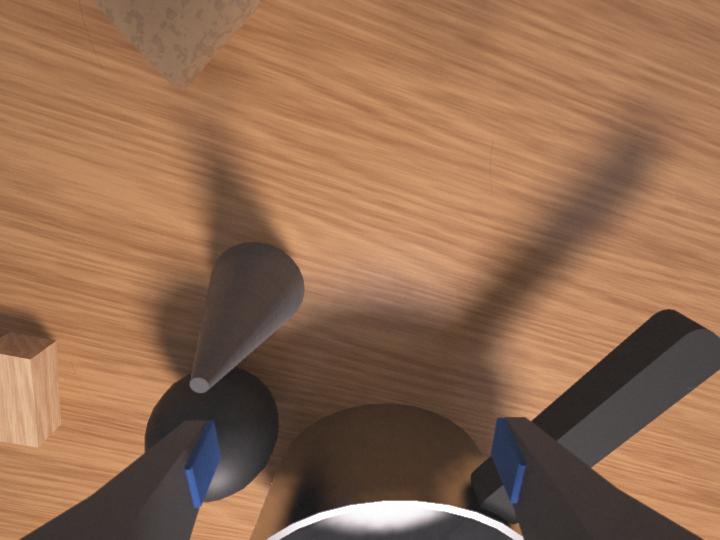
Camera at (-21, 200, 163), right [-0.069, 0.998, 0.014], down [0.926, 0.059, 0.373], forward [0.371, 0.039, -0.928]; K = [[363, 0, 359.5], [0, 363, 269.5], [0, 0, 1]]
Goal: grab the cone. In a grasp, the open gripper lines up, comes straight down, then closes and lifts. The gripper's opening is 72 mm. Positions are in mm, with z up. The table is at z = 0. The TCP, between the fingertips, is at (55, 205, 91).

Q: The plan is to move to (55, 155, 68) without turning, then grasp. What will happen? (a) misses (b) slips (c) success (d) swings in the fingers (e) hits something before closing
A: c

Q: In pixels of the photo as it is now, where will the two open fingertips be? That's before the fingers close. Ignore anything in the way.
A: (80, 374) and (310, 372)
